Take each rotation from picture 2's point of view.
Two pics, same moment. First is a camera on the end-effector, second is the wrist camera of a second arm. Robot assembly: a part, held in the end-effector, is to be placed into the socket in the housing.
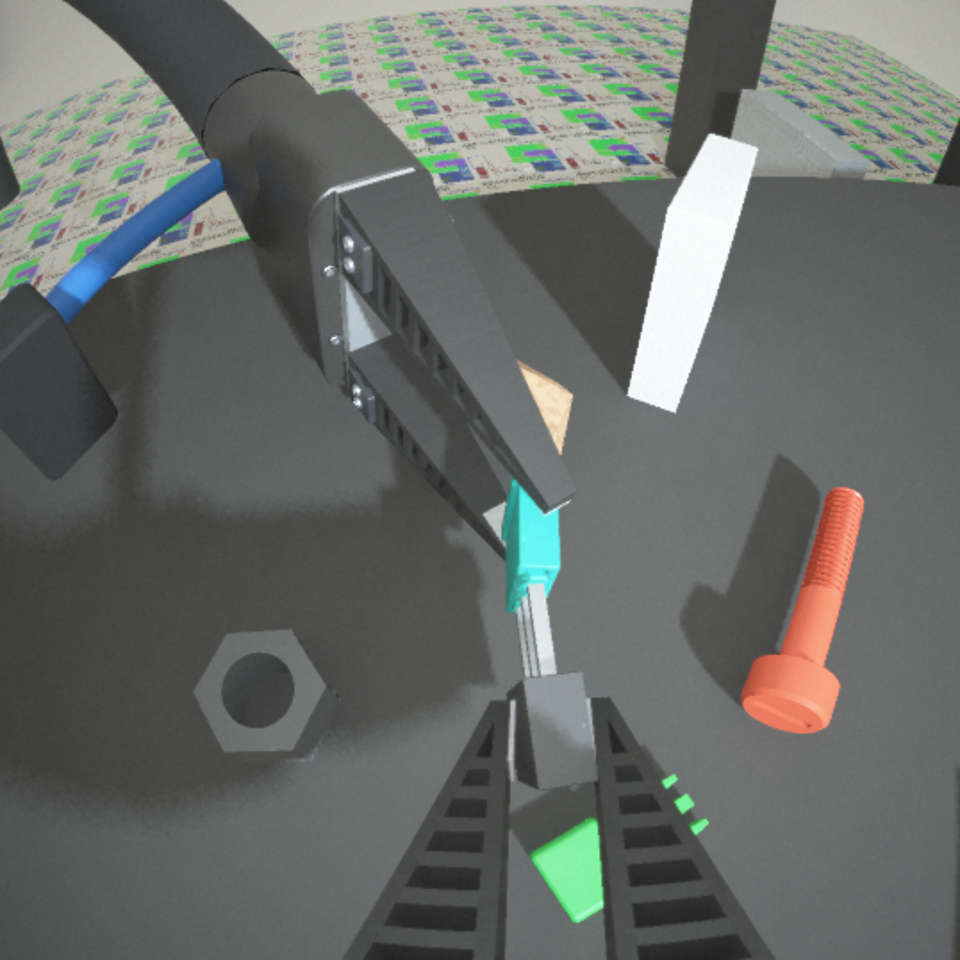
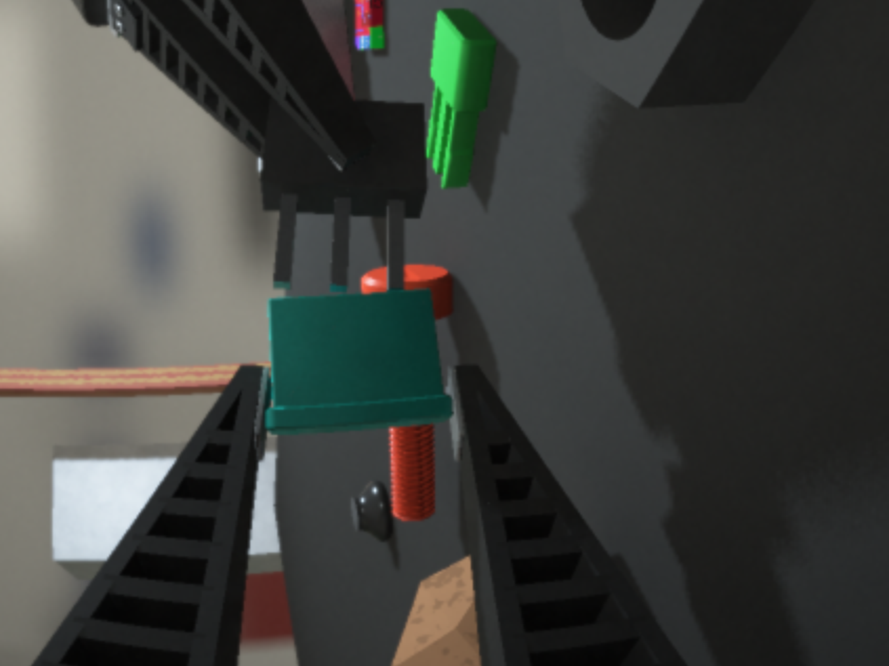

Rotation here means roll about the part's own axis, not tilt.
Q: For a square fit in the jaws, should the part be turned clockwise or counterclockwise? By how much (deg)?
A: Clockwise, 10°
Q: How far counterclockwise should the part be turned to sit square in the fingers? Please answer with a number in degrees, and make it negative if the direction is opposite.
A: -10
